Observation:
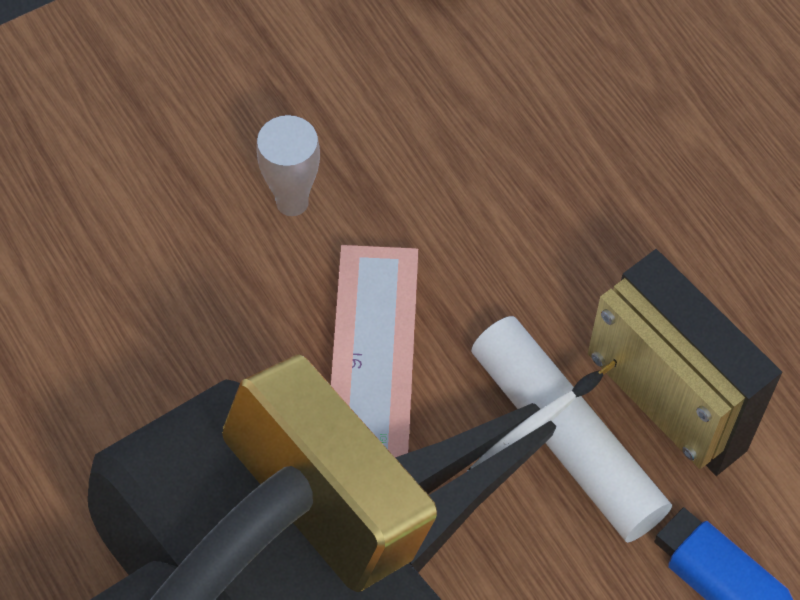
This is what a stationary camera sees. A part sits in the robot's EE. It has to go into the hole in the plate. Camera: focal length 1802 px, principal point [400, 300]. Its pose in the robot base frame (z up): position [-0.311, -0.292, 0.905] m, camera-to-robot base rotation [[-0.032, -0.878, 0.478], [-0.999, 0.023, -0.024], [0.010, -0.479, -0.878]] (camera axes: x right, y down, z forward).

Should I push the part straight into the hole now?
Yes. It's lined up and straight, so slide it straight in.

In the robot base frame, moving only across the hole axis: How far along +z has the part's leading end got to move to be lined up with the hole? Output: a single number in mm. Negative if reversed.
0.0

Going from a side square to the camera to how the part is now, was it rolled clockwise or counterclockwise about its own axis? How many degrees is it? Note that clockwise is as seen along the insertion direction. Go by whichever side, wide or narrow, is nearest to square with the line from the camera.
Unclear from this view: somewhere between 8.0° clockwise and 31.0° counterclockwise. A closer look or another angle would help.

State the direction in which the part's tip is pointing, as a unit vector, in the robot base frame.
[0.61, -0.79, 0.00]

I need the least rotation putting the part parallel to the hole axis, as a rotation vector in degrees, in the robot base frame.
[0, 0, 0]

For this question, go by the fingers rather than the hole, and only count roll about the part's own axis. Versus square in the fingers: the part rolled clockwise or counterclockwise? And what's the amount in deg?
Can't tell exactly from this view: probably between 21.0° clockwise and 18.0° counterclockwise. I'd look again from closer, or from another side.

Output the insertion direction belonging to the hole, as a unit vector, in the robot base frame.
[0.61, -0.79, 0.00]

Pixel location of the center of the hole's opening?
[614, 362]

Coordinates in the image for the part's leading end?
[614, 363]

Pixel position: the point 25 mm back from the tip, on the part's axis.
[559, 405]

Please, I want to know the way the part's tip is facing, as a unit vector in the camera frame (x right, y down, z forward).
[0.77, -0.55, 0.31]

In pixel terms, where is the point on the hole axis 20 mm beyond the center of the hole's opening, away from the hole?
[571, 396]

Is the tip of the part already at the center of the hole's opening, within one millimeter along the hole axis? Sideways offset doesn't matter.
yes

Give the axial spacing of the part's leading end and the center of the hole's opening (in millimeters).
0.1

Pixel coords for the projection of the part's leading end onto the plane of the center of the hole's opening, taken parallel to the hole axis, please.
[614, 362]
